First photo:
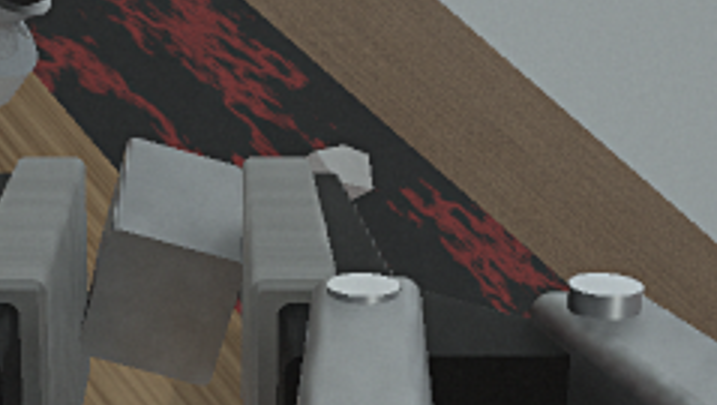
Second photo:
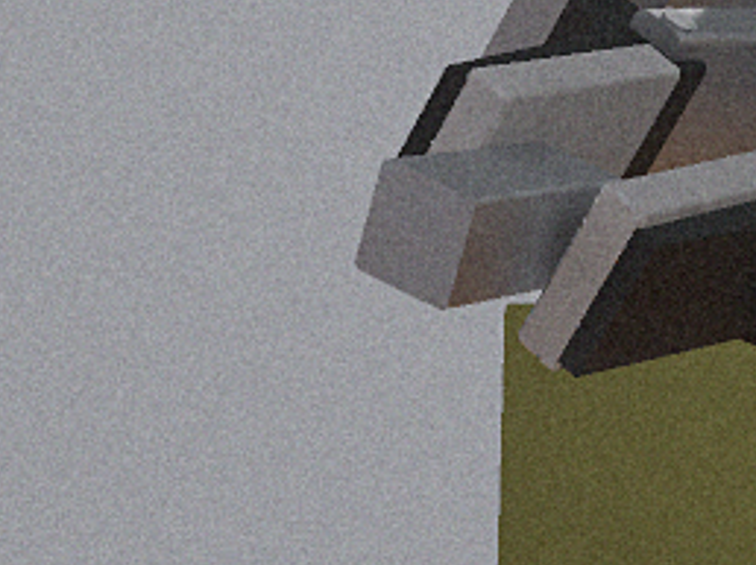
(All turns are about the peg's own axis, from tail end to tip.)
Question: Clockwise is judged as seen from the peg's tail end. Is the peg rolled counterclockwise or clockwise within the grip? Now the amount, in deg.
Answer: 16.2° clockwise
